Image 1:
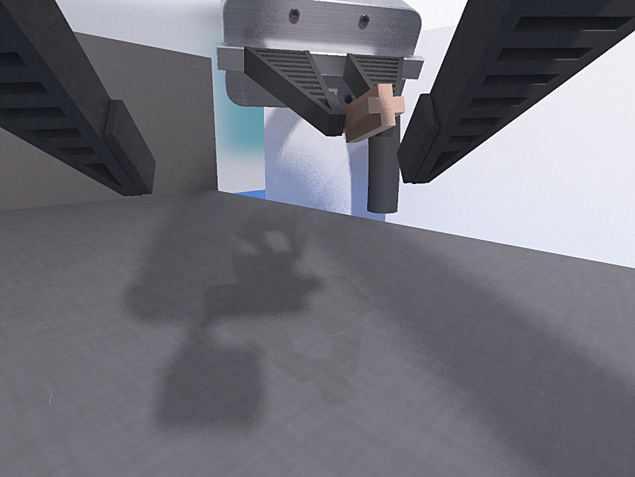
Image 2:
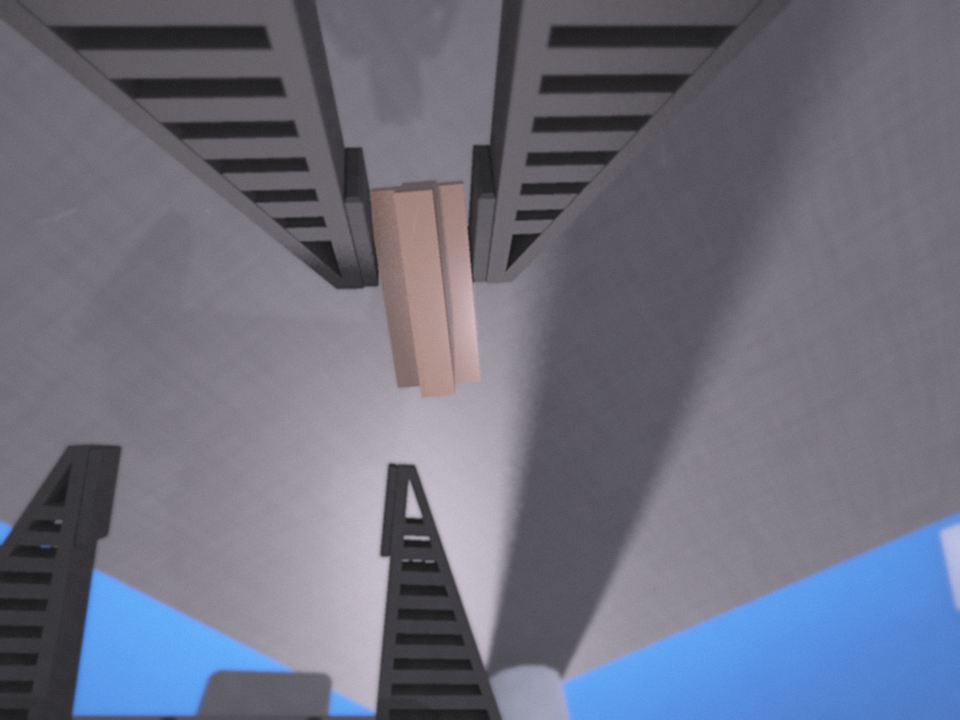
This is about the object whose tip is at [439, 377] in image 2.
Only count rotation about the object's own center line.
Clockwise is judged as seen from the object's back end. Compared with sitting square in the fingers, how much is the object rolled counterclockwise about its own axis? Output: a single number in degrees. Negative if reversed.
-4

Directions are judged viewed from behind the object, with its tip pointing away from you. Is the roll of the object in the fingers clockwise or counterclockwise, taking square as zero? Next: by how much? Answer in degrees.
clockwise, 4°

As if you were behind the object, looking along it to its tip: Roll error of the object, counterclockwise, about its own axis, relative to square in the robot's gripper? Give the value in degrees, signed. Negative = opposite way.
-4
